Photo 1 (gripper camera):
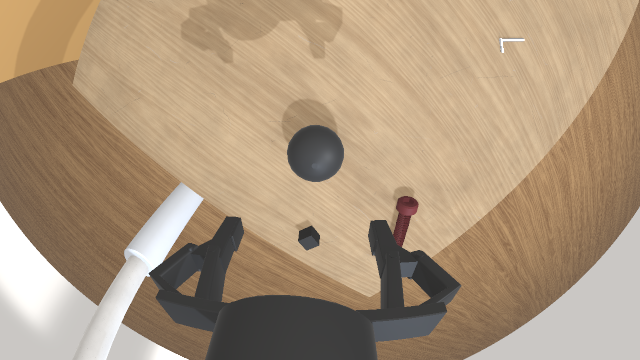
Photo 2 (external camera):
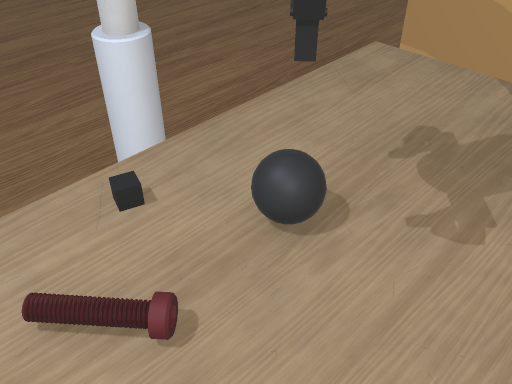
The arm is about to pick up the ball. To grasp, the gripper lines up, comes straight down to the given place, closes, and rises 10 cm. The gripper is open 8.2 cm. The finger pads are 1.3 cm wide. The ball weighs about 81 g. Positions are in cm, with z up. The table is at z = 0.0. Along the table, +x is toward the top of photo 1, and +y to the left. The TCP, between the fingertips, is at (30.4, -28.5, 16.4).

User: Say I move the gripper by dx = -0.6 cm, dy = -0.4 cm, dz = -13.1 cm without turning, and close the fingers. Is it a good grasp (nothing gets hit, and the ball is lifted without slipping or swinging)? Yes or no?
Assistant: Yes

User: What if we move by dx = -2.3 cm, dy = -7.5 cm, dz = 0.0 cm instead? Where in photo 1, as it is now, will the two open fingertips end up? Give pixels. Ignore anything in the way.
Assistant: (355, 251) and (458, 246)

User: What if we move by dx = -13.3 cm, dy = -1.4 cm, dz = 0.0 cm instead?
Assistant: (284, 322) and (364, 322)

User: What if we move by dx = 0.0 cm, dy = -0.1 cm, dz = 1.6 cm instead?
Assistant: (237, 241) and (374, 245)

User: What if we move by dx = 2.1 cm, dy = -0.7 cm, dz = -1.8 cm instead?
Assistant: (254, 183) and (378, 185)
